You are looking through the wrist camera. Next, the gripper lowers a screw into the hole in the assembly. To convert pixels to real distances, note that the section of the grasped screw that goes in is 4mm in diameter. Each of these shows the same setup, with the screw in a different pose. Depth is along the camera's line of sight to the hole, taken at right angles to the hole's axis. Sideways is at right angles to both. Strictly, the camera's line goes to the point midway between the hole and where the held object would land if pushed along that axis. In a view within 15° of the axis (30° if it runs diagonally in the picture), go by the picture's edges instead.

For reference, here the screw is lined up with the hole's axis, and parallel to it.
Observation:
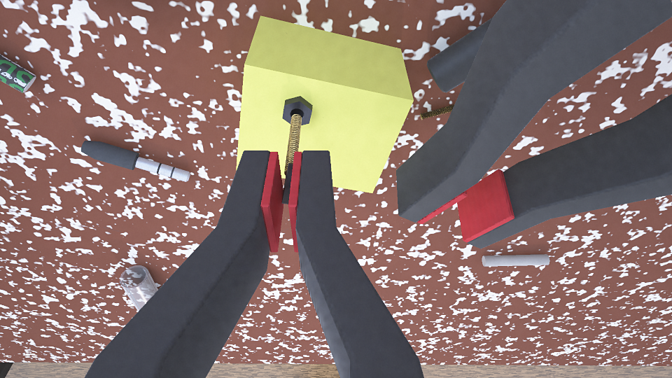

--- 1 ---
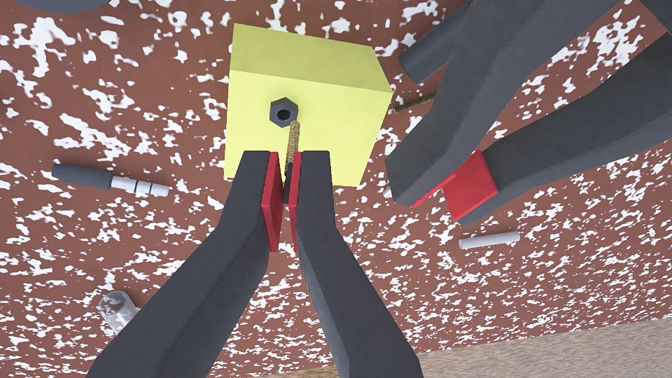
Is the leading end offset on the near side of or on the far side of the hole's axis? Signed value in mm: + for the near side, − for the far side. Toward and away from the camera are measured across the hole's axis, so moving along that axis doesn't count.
-0.6
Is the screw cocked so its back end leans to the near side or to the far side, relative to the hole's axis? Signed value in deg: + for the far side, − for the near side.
-4
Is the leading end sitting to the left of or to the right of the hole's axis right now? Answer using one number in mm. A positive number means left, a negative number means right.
-4.0

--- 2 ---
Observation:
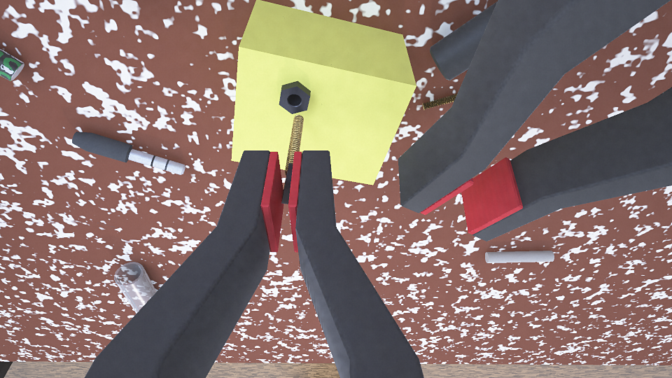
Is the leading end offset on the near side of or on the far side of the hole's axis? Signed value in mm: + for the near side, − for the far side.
-7.7
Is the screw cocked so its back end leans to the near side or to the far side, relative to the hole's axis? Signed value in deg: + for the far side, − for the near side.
-1
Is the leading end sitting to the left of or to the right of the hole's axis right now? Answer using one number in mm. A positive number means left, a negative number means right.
-2.5

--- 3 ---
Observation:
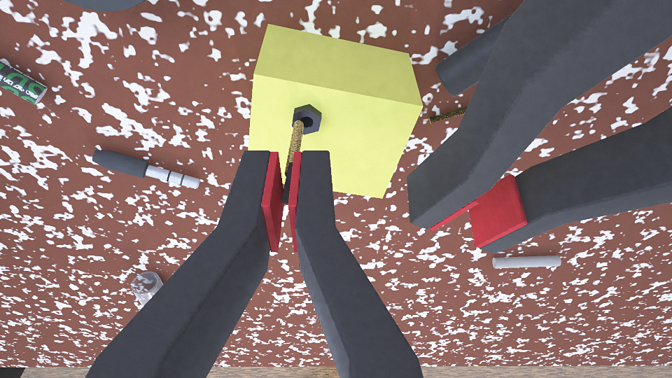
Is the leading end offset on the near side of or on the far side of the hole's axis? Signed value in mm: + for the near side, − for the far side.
-1.1
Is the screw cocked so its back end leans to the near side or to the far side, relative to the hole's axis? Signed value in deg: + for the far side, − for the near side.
-5
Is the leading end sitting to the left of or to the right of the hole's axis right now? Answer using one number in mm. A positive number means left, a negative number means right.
2.8

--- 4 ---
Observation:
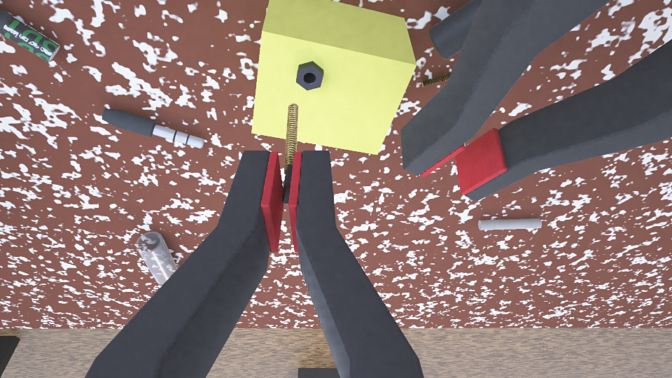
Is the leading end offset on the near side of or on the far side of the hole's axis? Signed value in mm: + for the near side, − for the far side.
2.8
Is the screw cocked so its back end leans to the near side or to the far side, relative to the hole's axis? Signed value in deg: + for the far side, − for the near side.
6
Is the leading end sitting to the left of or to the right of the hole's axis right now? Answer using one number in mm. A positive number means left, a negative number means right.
5.4

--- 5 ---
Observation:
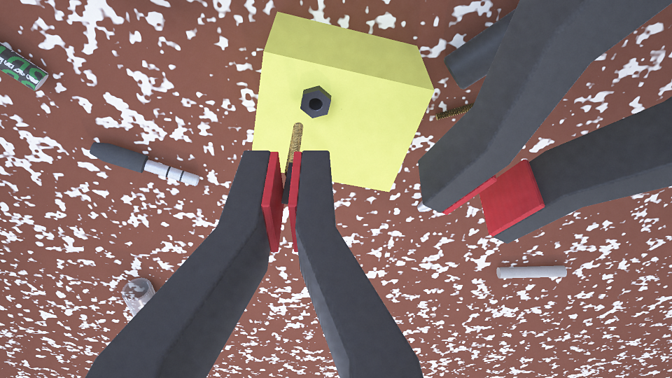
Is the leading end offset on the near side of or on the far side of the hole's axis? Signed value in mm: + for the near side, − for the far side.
-9.3
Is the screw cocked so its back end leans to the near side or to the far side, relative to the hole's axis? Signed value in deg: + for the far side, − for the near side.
-2
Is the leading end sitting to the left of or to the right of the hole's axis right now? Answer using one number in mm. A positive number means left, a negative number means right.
5.6

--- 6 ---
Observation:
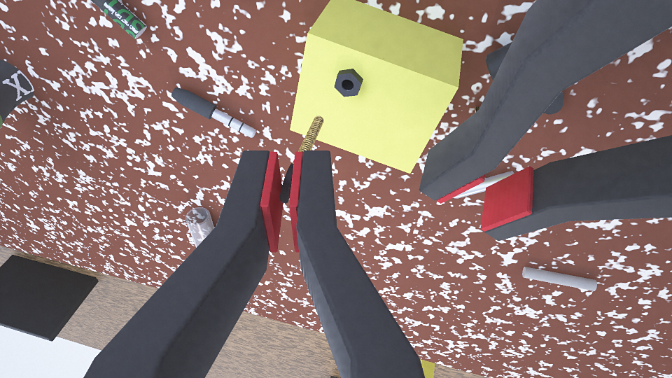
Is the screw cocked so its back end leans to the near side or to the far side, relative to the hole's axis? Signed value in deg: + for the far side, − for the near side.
-2
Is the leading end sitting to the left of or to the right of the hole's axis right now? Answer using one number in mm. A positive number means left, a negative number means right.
4.4

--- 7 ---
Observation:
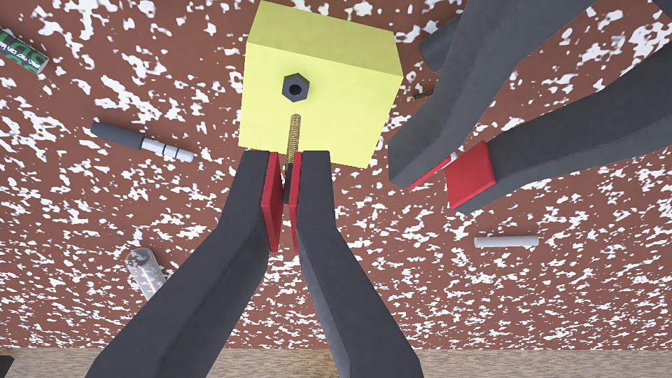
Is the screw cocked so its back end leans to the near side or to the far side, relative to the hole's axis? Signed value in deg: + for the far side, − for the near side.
0
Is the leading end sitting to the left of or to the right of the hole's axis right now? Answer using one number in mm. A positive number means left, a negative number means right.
-1.6
